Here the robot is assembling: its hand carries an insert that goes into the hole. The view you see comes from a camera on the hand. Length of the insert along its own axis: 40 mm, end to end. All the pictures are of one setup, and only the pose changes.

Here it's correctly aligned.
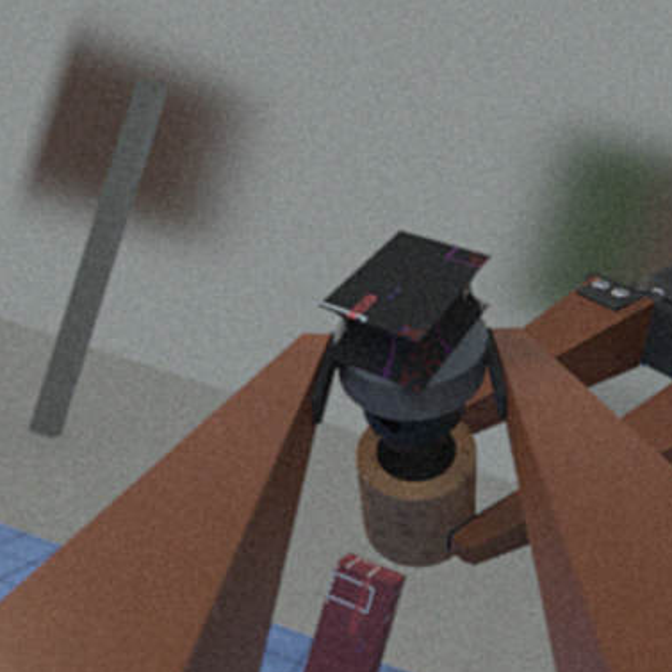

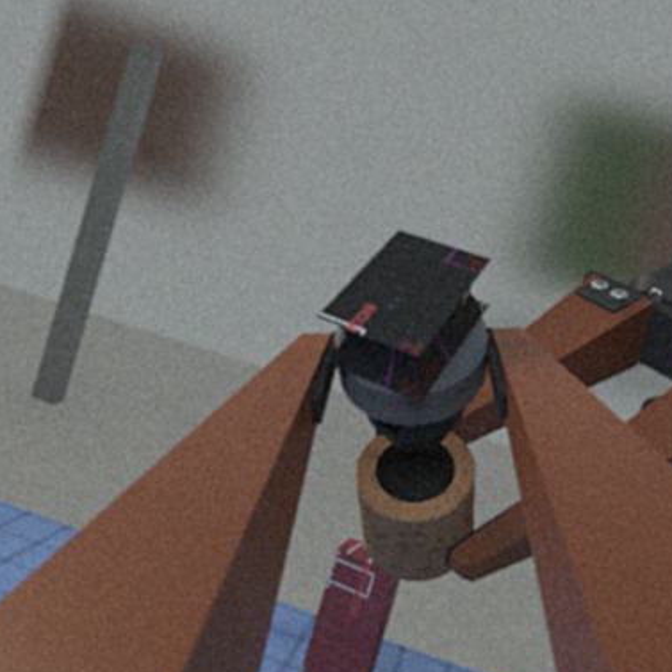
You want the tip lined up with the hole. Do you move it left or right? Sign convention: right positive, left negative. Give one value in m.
-0.0008

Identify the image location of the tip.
(416, 422)

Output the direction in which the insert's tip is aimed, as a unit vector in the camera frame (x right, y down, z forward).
[0.04, 0.76, 0.64]

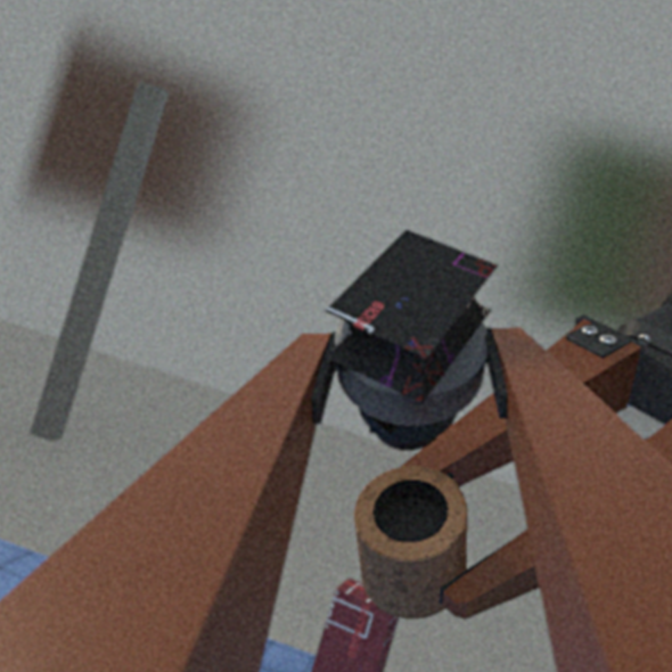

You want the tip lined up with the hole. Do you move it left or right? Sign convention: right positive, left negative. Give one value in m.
-0.0003

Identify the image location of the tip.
(407, 422)

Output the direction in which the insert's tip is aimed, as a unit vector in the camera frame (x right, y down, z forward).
[-0.06, 0.76, 0.65]

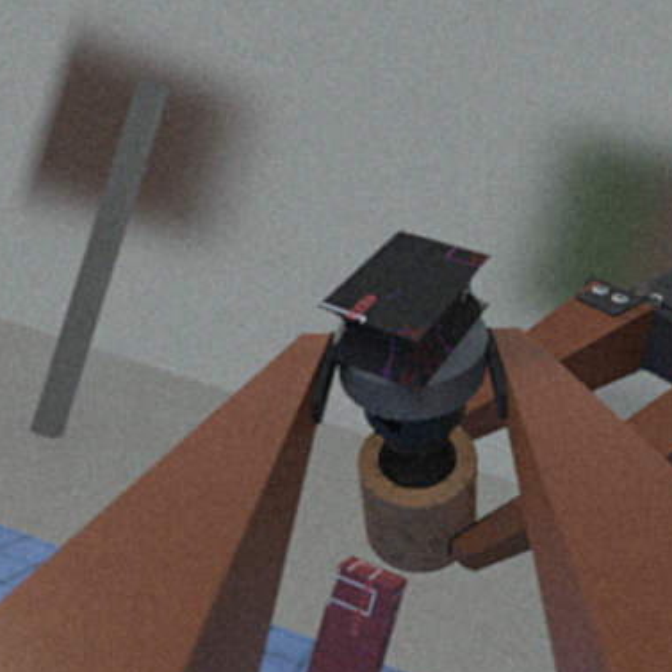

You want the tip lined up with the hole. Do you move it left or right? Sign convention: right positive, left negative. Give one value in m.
0.0000

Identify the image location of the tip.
(416, 428)

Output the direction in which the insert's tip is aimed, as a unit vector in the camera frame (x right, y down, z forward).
[0.03, 0.82, 0.57]

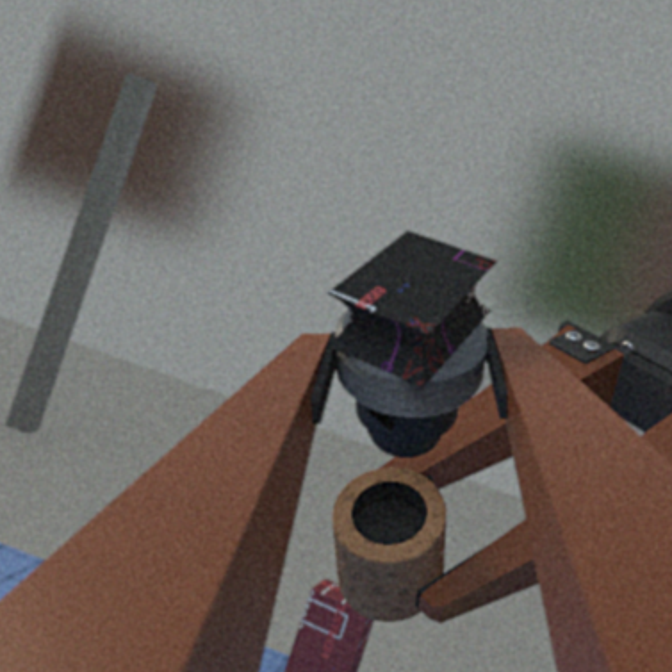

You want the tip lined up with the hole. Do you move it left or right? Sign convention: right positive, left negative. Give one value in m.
-0.0038

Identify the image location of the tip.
(404, 432)

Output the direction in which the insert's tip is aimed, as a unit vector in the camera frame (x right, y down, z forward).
[-0.07, 0.85, 0.53]
